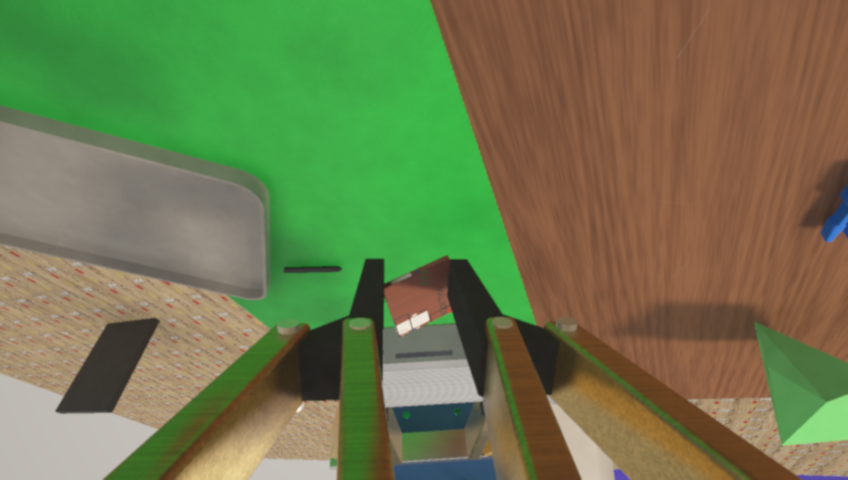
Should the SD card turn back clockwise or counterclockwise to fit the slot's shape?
clockwise
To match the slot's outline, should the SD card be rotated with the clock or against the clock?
with
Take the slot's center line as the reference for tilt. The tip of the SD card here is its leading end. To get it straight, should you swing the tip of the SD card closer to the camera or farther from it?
closer
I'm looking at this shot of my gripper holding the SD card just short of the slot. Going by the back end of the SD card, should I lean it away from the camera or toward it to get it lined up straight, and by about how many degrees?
Away from the camera, 3°
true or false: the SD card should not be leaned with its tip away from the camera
true
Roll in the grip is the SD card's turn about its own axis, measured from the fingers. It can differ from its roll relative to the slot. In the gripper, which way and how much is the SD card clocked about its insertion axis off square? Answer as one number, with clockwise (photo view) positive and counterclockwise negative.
-23°
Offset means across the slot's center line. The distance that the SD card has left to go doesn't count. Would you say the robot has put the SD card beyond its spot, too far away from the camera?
No
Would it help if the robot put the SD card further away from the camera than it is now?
Yes
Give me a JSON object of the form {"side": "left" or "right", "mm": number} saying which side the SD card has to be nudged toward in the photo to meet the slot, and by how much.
{"side": "left", "mm": 1.6}
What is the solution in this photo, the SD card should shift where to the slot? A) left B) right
A
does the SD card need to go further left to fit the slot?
yes
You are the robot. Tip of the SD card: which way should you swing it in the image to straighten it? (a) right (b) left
b
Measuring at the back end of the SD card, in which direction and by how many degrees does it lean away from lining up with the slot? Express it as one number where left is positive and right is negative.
+6°
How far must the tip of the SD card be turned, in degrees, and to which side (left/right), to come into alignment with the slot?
6 degrees, left
